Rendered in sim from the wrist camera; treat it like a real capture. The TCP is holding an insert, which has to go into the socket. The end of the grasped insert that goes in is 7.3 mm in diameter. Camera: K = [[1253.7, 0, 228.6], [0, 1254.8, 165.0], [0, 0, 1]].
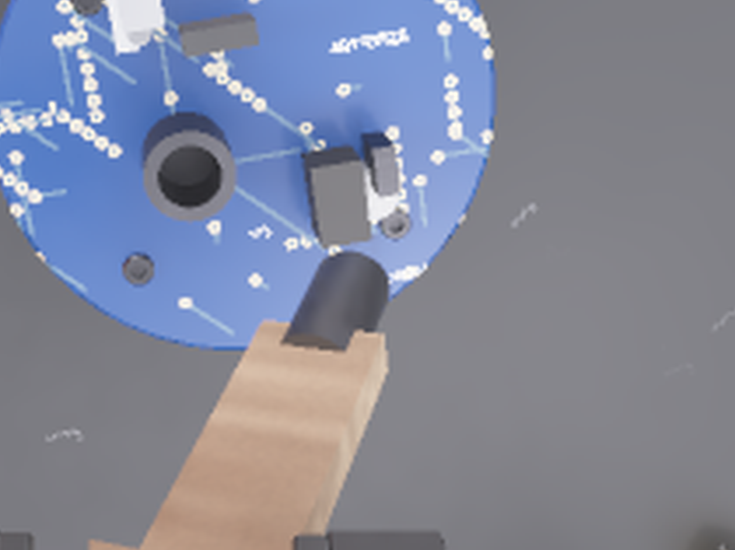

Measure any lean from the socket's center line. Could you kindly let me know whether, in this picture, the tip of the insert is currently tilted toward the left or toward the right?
The tip is tilted toward the right.
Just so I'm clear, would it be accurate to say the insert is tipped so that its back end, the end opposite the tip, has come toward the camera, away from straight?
No
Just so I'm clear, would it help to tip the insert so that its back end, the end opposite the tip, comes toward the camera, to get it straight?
Yes
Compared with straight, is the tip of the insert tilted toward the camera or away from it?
The tip is tilted 9.7° toward the camera.
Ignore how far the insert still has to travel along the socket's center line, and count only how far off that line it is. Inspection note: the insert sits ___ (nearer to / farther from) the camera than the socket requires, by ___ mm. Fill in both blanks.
Farther from, 7 mm
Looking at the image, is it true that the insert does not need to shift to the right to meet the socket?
Yes
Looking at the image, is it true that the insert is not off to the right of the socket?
No
